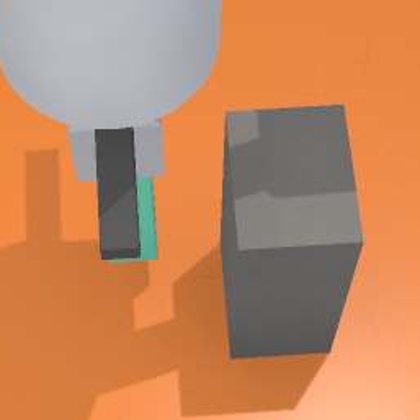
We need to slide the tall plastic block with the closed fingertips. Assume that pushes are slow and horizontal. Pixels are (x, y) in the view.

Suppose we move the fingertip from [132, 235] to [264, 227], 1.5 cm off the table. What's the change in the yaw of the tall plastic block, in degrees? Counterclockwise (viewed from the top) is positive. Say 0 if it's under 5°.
-35
